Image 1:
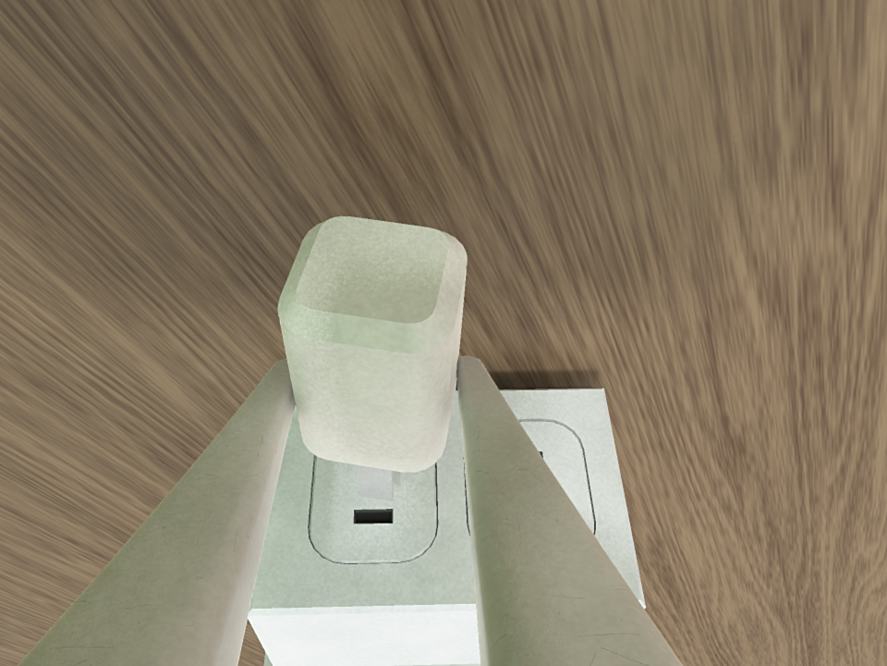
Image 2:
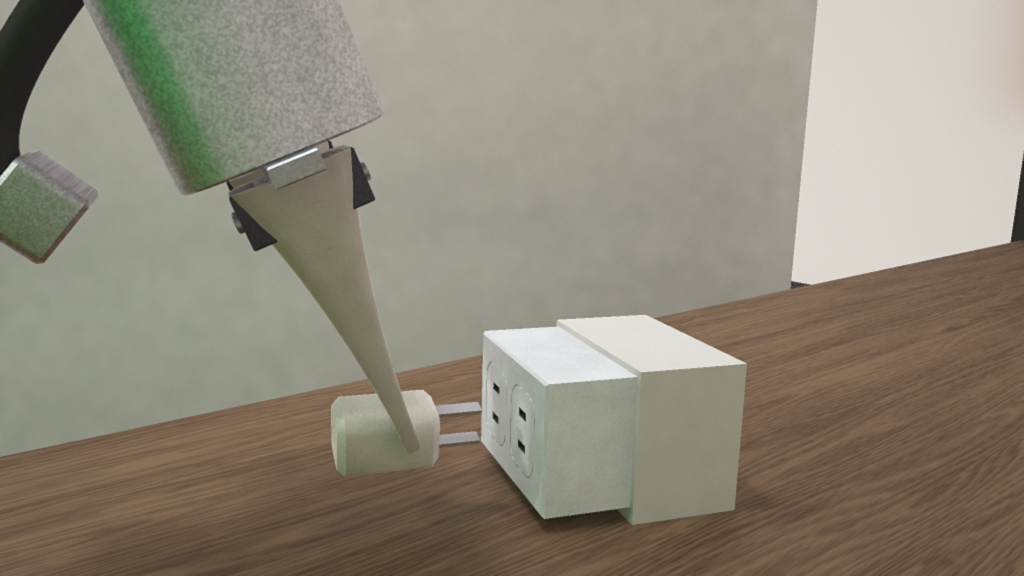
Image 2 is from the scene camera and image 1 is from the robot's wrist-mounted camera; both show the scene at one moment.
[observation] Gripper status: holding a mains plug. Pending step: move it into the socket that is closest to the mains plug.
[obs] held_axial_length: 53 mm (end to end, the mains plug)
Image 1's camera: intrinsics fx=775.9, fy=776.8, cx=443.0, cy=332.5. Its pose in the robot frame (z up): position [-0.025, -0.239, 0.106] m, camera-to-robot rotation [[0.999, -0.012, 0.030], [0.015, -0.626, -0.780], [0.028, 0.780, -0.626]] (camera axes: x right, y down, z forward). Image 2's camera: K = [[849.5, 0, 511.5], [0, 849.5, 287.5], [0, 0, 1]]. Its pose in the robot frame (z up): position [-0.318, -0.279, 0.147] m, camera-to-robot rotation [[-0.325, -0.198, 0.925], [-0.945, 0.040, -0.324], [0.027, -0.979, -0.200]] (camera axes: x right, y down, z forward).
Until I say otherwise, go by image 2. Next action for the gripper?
Roll the mains plug 11 degrees anticlockwise, as seen from its tail end. Move the mains plug 4.4 mm toward the bottom of the picture and 1.1 mm toward the viewer. Then slide it straight in.

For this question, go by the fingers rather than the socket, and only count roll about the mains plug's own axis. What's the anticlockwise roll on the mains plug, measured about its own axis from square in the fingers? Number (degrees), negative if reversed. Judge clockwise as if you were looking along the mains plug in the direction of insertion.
-11
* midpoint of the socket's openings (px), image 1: [374, 487]
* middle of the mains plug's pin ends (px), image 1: [383, 465]
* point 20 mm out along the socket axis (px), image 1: [368, 437]
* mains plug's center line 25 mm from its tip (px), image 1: [380, 388]
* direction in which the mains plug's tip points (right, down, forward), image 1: [-0.04, 0.64, 0.77]
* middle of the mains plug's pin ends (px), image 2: [479, 422]
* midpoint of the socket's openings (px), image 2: [521, 430]
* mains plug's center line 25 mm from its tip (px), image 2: [412, 429]
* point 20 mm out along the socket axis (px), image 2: [470, 435]
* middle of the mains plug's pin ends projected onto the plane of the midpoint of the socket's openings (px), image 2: [519, 418]
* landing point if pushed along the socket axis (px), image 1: [386, 504]

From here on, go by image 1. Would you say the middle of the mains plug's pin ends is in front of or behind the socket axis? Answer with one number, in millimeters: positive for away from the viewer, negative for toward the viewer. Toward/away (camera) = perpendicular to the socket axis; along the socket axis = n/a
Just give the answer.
-4.0
